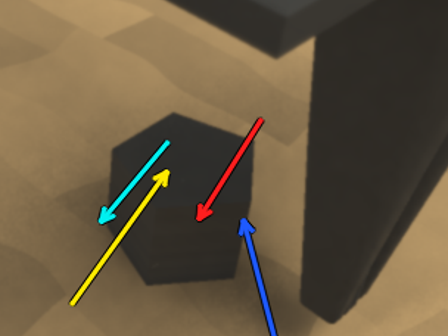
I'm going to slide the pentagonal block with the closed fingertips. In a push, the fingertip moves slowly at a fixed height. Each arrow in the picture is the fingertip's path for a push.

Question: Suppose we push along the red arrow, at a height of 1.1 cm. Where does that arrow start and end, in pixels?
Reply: From [260, 120] to [199, 218]

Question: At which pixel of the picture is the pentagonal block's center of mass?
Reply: [183, 200]

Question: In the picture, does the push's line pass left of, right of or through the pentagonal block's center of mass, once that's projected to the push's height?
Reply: Right of it

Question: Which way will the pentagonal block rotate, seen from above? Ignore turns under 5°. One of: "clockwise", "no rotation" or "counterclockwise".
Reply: clockwise
